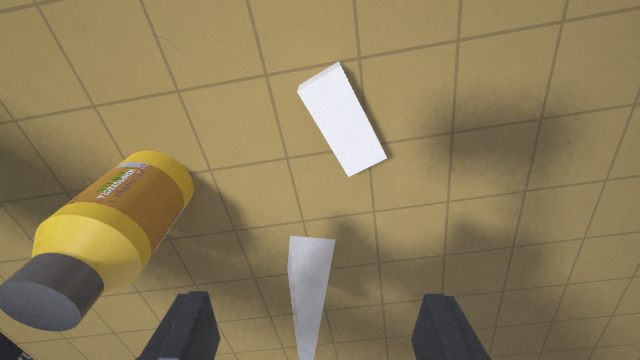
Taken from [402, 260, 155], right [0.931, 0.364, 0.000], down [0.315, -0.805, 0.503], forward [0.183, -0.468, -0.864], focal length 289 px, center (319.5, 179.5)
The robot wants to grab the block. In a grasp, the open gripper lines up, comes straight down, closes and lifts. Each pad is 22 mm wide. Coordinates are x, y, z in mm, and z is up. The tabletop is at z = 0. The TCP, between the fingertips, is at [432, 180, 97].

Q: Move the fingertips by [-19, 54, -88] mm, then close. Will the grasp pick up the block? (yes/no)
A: yes

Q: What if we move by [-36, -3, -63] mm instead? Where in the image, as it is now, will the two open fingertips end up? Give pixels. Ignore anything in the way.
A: [180, 187] and [313, 188]

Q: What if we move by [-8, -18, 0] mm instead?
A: [183, 341] and [370, 342]

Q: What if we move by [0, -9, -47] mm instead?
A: [242, 237] and [378, 238]

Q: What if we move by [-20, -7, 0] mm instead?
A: [148, 314] and [350, 316]
